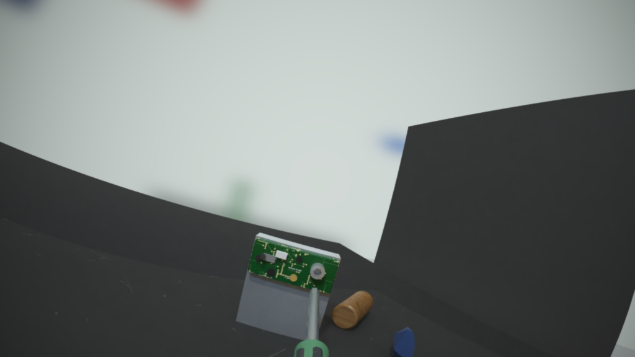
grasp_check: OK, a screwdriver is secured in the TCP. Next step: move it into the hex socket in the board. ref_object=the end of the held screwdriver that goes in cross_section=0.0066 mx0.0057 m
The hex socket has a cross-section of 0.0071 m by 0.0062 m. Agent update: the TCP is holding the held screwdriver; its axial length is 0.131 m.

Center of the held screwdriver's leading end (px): [314, 291]
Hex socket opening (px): [317, 272]
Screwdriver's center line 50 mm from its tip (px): [313, 324]
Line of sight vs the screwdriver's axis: 23°

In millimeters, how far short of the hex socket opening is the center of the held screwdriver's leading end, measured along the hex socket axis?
Hard to tell from this far: probably 13 to 38 mm. A closer look would help.
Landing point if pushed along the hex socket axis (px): [314, 279]
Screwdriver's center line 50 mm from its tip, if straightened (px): [314, 320]

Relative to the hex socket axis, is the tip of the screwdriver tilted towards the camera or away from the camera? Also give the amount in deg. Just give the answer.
Towards, 3°

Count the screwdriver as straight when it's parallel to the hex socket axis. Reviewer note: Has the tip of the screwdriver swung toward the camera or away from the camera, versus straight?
The tip has swung 3° toward the camera.

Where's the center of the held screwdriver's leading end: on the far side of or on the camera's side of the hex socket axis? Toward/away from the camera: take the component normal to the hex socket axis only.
Far side

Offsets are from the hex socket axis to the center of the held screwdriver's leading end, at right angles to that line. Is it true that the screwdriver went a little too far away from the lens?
Yes

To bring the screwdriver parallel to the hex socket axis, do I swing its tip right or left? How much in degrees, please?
Left, 1°

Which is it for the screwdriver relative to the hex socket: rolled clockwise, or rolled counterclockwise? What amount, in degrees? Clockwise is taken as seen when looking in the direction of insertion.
Can't tell exactly from this view: probably between 6° clockwise and 25° counterclockwise. I'd look again from closer, or from another side.
